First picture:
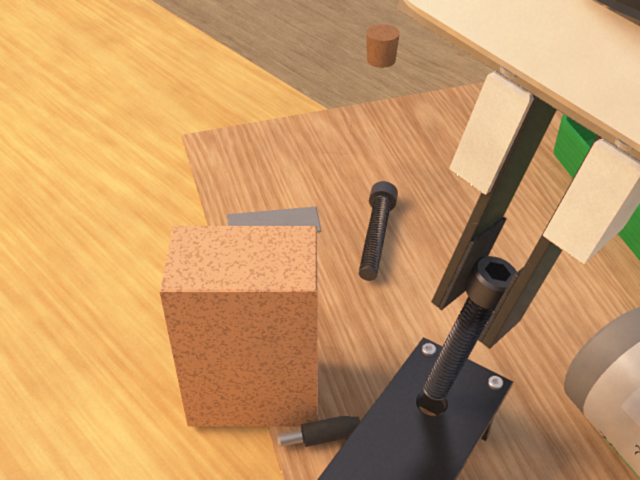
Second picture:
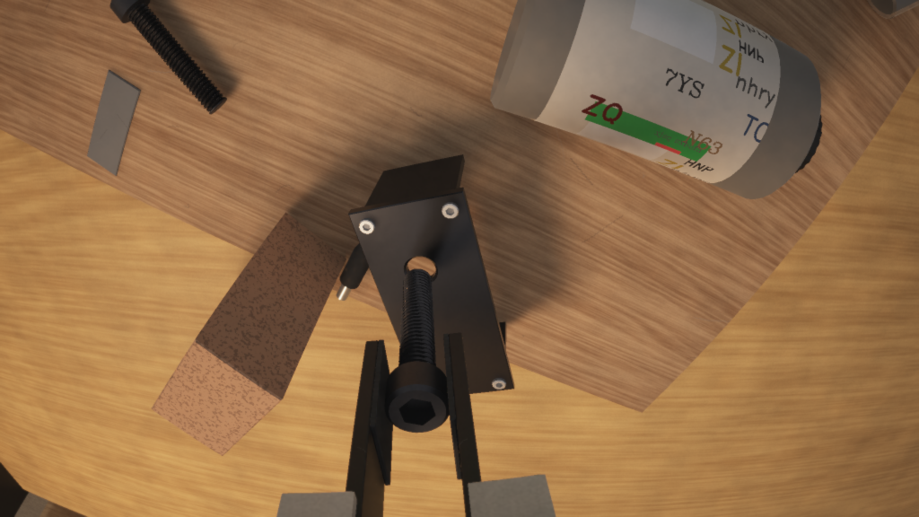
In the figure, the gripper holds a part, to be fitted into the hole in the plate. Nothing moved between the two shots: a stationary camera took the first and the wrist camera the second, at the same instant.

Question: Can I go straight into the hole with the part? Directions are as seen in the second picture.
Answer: Not yet. Swing the part's tail end 6° to the left and 10° further from the camera, pivoting on its tip. Move the part 0.7 mm further from the camera. Then guide it straight in.
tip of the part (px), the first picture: (435, 390)
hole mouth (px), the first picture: (431, 402)
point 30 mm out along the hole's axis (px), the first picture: (440, 353)
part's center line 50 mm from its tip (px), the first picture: (479, 306)
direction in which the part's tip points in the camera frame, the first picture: [-0.20, 0.70, 0.69]
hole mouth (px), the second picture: (420, 270)
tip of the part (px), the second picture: (417, 280)
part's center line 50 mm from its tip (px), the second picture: (417, 368)
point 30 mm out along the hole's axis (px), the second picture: (407, 324)
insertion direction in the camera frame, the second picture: [0.08, -0.54, 0.84]
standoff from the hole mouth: 7.2 mm
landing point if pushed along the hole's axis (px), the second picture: (420, 269)
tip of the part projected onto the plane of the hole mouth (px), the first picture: (433, 401)
